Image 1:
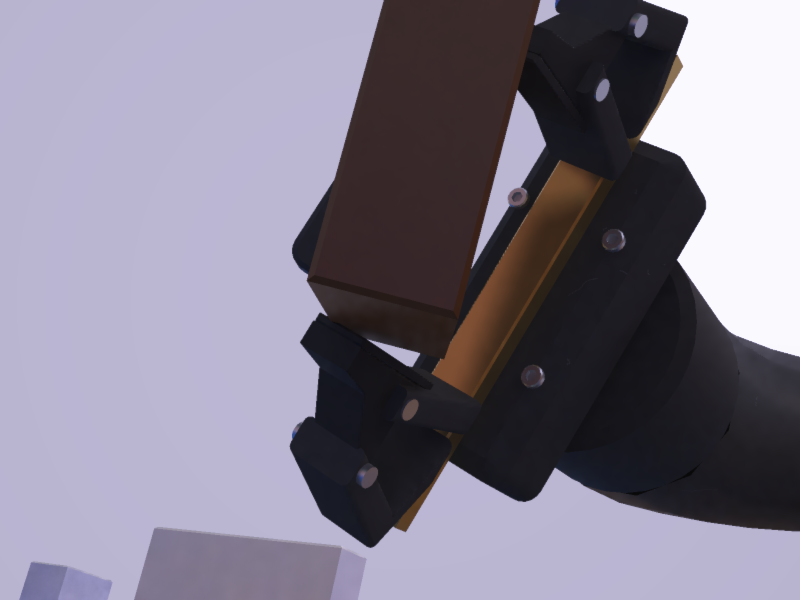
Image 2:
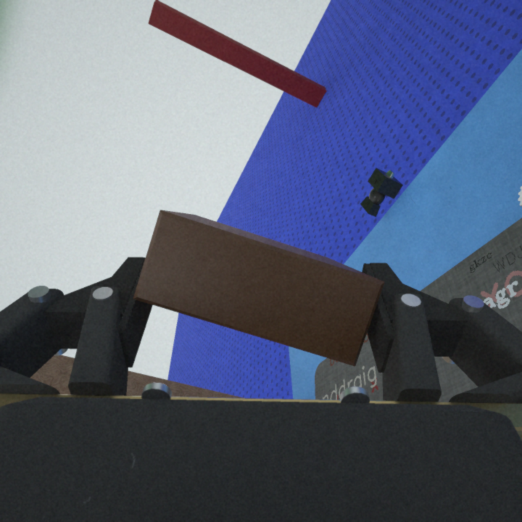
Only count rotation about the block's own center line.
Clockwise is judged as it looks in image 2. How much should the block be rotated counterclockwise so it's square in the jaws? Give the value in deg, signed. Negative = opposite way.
+16
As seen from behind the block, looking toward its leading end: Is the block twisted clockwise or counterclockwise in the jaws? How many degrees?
16 degrees clockwise
